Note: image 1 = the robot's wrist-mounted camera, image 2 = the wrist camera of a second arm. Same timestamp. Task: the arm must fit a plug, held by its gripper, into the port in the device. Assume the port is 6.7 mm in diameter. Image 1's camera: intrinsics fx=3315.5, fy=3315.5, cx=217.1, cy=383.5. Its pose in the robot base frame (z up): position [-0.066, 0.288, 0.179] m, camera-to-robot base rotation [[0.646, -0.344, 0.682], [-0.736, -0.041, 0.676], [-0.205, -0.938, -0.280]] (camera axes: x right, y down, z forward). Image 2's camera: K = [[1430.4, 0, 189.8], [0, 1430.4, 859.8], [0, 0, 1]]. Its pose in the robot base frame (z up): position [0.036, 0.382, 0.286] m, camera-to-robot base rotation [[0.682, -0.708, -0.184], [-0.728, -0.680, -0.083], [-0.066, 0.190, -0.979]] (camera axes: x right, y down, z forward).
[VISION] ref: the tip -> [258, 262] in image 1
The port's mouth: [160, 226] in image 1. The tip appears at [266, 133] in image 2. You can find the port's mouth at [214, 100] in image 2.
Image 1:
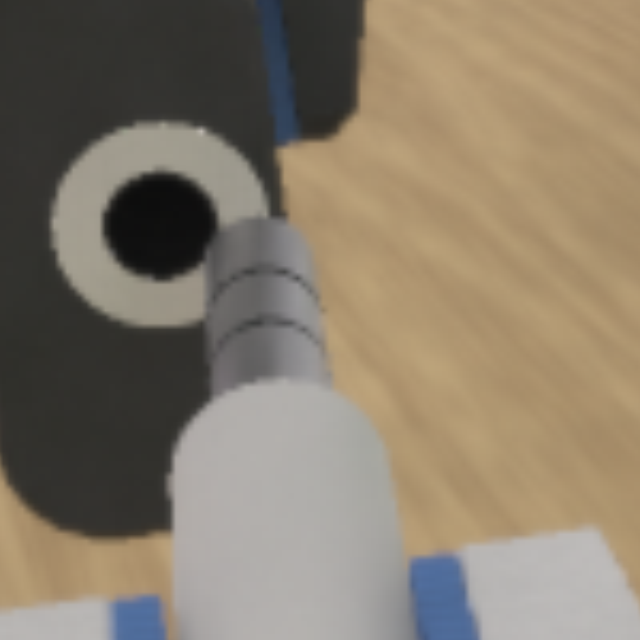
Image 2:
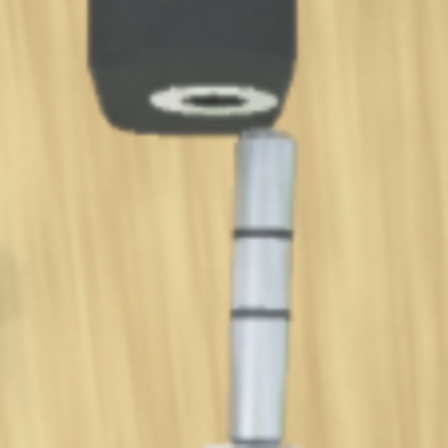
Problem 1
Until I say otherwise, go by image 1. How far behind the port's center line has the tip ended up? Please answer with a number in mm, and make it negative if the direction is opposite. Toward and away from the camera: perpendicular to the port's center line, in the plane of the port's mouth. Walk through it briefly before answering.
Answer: Image 1: tip at [258, 262], port at [160, 226]
Image 2: tip at [266, 133], port at [214, 100]
Let g be the gap along the axis, d the offset away from image 1's camera, and s the offset to the right in image 1
s ≈ 5.3 mm
In image 1 it looks 2.4 mm out along the axis: 0.34 g + 0.94 d - 0.04 s = 2.4
In image 2 it looks 2.8 mm out along the axis: 0.98 g + 0.19 d + 0.01 s = 2.8
Solving: g = 2.4 mm, d = 1.9 mm
Final answer: 1.9
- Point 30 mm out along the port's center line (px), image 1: [173, 433]
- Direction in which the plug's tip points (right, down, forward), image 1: [-0.02, -0.38, 0.92]
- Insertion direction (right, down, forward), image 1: [-0.04, -0.38, 0.92]
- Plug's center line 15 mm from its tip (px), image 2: [260, 294]
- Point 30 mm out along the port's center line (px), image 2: [209, 422]
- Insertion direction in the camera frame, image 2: [0.01, -0.95, -0.30]
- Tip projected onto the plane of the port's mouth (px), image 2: [267, 106]
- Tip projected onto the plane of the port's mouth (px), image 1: [256, 248]
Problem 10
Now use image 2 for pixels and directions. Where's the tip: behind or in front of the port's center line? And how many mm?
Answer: Behind, 2.3 mm
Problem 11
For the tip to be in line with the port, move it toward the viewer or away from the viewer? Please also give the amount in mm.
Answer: Toward, 2.3 mm
